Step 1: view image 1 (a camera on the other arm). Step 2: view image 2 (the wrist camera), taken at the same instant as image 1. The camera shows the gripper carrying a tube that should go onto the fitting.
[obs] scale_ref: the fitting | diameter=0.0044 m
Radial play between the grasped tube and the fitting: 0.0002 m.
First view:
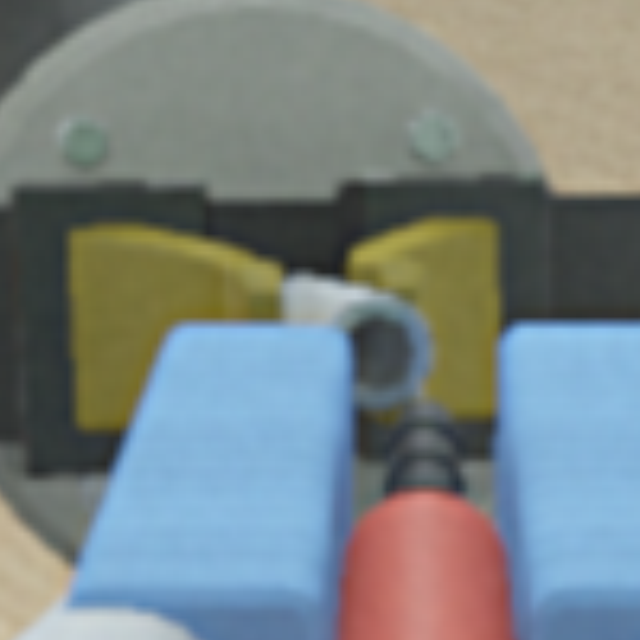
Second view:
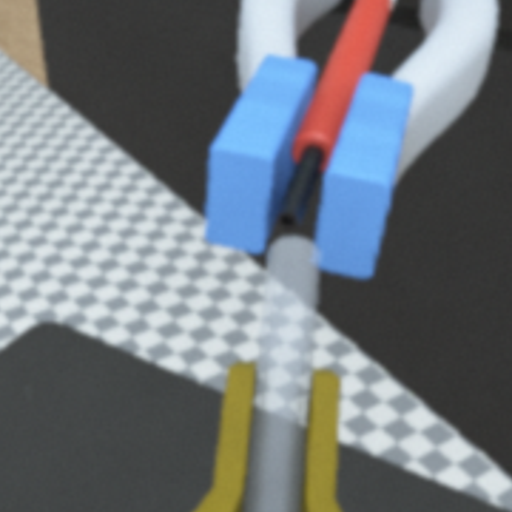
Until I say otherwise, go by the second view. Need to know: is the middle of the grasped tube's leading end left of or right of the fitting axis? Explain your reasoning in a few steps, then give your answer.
Leading end at [294, 251], fitting at [287, 220]
Gap along the axis ≈ 8.7 mm
Pushed straight on, it lands at [307, 216]
Its miss has a component of 17.1 px right
Scale that way ≈ 6.71 px/mm
Offset = 17.1 / 6.71 = 2.5 mm
Final answer: Right

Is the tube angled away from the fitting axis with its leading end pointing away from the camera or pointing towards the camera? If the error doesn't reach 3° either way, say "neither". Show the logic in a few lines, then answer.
If it were straight, the tube would be seen about 39° from end-on
It's seen about 52° from end-on
Its rear end leans 52 - 39 = 13° away from the camera, so its leading end points towards the camera
Final answer: Towards

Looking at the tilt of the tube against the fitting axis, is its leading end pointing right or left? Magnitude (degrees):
12° left

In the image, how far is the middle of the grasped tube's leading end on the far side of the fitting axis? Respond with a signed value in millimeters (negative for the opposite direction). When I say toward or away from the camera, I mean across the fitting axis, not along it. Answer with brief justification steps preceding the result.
The second view: leading end at [294, 251], fitting at [287, 220]
The first view: leading end at [376, 353], fitting at [424, 427]
Let g be the gap along the axis, d the offset away from the second view's camera, and s the offset to the right in the second view
s ≈ 2.5 mm
In the second view it looks 3.6 mm out along the axis: 0.6 g + 0.8 d - 0.01 s = 3.6
In the first view it looks 4.5 mm out along the axis: 0.34 g - 0.93 d - 0.16 s = 4.5
Solving: g = 8.8 mm, d = -2.1 mm
Final answer: -2.1
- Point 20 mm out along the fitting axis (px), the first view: [423, 324]
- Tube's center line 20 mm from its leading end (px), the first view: [336, 336]
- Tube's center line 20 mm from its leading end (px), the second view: [283, 373]
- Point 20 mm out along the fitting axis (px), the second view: [254, 305]
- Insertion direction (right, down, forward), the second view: [0.22, -0.65, 0.73]
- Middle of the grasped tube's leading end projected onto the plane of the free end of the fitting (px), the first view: [373, 400]
